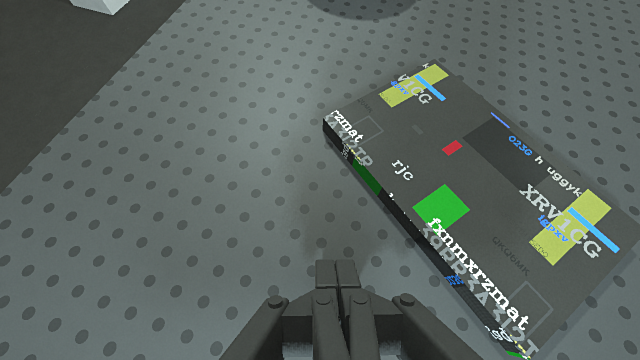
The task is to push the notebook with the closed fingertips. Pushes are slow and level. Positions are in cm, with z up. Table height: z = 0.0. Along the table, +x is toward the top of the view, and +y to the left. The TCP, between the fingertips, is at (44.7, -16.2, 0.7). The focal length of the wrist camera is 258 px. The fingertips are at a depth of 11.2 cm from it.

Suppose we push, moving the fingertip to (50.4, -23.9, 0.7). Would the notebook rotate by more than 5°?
No

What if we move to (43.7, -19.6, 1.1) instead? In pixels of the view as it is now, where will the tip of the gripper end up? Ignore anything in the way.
(419, 303)

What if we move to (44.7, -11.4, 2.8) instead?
(201, 271)

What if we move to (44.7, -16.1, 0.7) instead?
(330, 277)

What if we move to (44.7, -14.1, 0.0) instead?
(287, 279)
